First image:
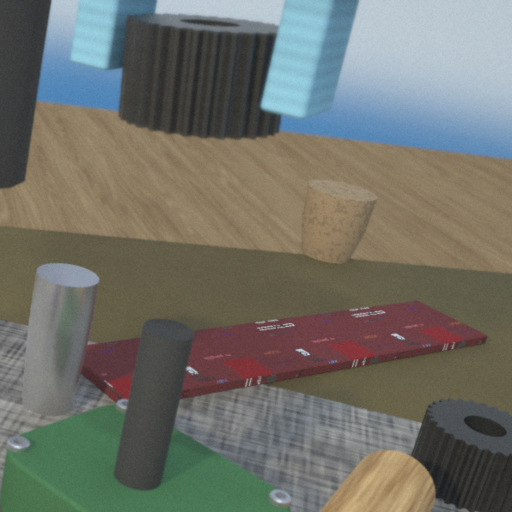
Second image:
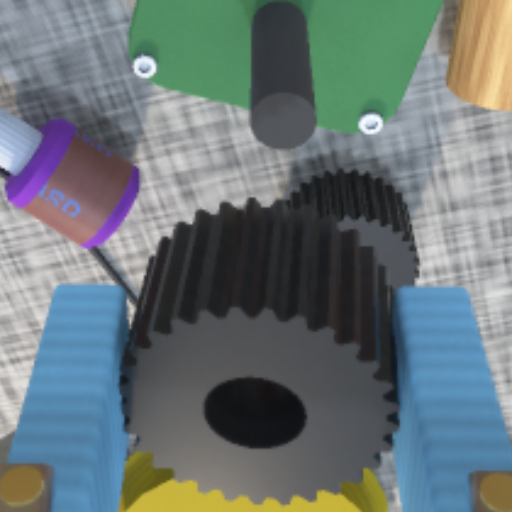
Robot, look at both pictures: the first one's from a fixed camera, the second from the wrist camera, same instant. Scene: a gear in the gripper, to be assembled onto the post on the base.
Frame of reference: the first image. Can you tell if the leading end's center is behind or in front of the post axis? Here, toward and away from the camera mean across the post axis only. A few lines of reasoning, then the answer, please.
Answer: The first image: leading end at (198,122), post at (168,329)
The second image: leading end at (267,297), post at (283,121)
Let g be the gap along the axis, d the offset away from the first image's camera, and s the offset to the right in the first image
s ≈ -3.1 mm
In the first image it looks 46.6 mm out along the axis: 0.92 g + 0.38 d = 46.6
In the second image it looks 25.2 mm out along the axis: 0.51 g - 0.82 d - 0.26 s = 25.2
Solving: g = 50.1 mm, d = 1.4 mm
So: Behind
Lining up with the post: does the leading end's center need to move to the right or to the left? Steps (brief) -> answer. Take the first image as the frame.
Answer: Leading end at (198,122), post at (168,329)
Gap along the axis ≈ 49.9 mm
Pushed straight on, it lands at (156,324)
Its miss has a component of 12.8 px to the left
Scale that way ≈ 4.14 px/mm
Offset = 12.8 / 4.14 = 3.1 mm
So: Right
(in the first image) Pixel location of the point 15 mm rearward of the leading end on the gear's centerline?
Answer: (206,53)
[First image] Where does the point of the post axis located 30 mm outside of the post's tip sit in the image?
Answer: (193,211)
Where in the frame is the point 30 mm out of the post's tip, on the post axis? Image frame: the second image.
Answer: (287,216)
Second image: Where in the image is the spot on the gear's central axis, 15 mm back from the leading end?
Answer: (258,376)
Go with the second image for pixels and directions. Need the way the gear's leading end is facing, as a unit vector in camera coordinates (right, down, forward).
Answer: [0.12, -0.53, 0.84]
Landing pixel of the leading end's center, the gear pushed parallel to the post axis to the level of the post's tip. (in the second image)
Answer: (265,121)
